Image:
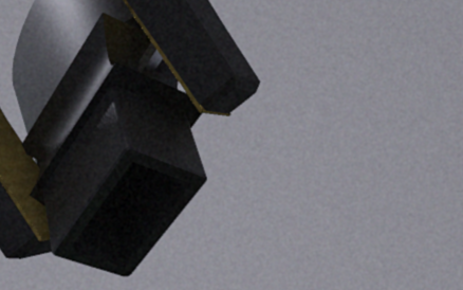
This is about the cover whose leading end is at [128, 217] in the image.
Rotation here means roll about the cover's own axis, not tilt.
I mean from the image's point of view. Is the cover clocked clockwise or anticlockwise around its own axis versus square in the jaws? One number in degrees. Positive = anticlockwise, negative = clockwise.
+17.6
